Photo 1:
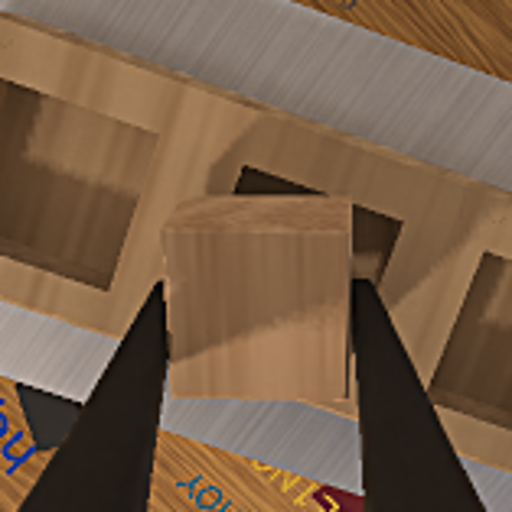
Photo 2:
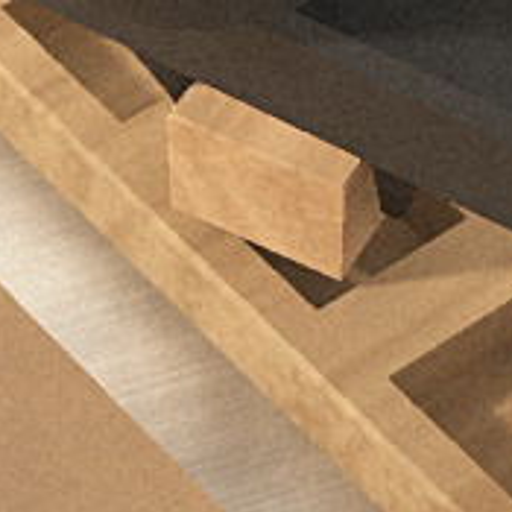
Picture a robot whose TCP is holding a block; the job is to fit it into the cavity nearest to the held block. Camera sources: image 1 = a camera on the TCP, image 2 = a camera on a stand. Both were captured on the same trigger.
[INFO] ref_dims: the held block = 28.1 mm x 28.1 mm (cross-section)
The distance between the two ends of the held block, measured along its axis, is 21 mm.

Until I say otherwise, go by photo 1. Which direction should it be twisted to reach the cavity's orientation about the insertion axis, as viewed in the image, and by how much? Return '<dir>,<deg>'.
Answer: clockwise,20

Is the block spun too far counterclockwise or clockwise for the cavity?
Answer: Counterclockwise

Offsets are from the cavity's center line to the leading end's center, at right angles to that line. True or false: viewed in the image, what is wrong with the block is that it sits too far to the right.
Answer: False

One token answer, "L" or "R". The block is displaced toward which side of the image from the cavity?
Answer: L

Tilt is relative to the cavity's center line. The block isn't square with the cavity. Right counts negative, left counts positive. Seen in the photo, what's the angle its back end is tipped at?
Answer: 4°

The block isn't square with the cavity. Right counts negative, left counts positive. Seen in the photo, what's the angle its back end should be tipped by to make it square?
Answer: -4°

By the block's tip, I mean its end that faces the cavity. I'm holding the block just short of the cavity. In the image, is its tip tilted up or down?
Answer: Up

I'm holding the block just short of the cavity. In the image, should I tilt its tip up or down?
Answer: Down

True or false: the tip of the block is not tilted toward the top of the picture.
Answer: False
